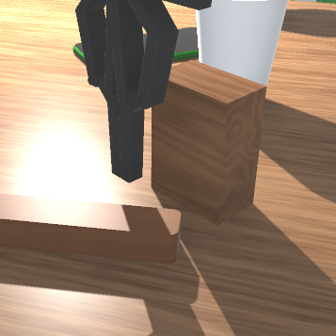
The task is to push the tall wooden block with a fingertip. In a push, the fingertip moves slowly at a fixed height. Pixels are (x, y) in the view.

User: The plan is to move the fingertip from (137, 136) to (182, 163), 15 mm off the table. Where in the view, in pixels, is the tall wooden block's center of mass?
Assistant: (204, 140)

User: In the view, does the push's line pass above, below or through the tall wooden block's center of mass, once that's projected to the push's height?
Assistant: Through it

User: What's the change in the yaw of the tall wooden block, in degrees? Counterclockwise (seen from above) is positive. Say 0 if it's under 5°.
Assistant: 0
